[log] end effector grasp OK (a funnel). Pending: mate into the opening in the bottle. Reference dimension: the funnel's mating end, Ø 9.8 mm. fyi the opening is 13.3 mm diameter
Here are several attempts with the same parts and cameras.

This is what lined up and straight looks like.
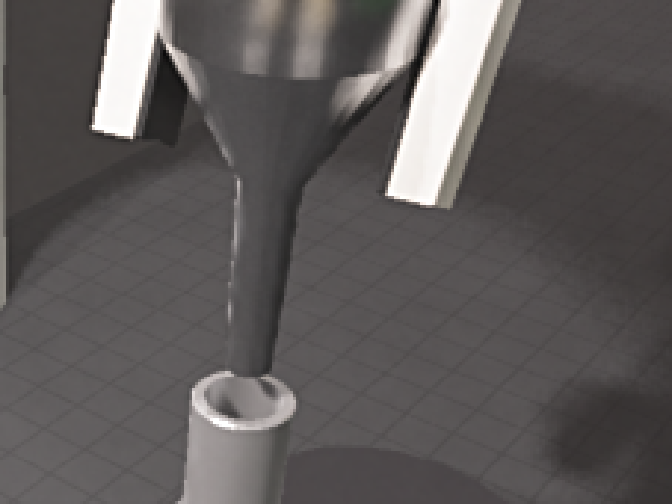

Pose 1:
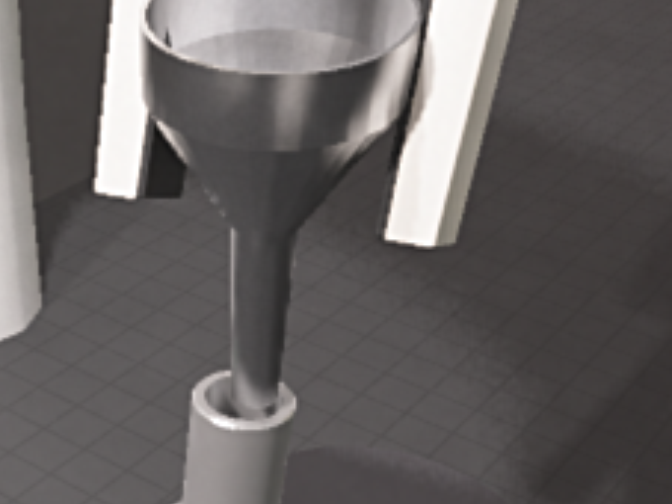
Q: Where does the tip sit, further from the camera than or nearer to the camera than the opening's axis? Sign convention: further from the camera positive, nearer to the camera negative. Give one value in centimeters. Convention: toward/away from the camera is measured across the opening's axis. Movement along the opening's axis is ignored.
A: -0.1

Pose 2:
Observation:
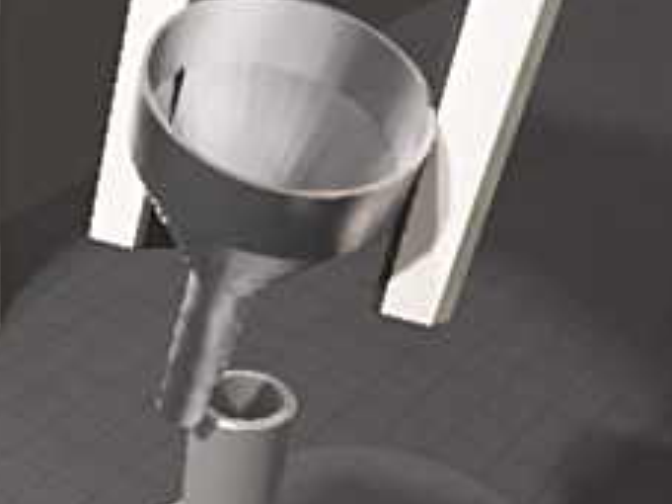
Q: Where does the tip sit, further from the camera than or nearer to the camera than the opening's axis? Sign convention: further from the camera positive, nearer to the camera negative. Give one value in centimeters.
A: -0.7

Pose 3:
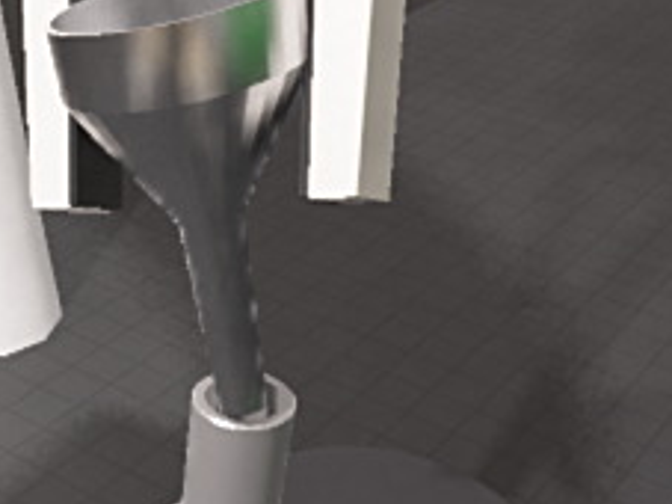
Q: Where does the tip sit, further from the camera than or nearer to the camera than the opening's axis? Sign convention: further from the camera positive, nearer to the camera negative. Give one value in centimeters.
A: -0.6

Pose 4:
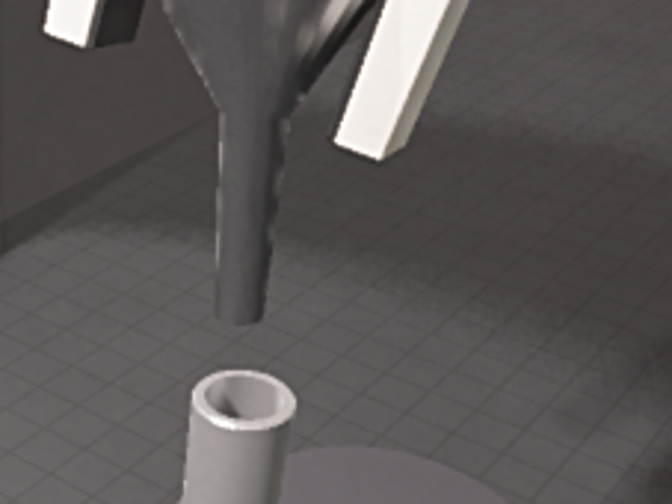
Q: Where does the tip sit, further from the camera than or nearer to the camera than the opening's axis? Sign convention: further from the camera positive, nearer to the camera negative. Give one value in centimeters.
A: -0.1

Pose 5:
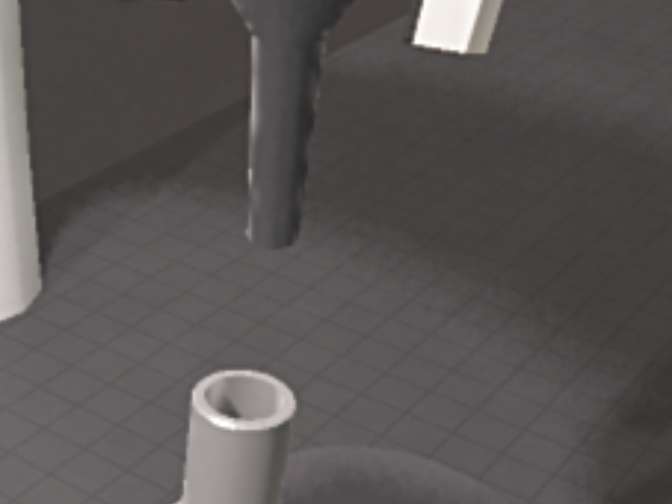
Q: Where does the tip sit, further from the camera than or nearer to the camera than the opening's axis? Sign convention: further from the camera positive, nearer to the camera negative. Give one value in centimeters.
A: 0.4

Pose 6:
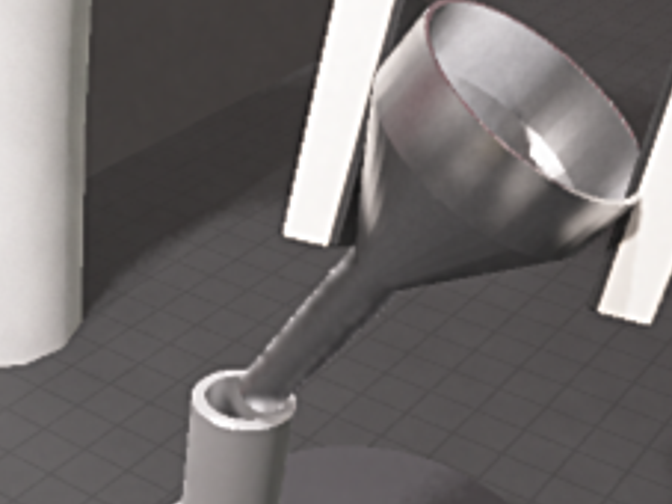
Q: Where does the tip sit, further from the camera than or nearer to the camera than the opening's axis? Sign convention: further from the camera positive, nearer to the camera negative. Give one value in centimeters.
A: -0.2
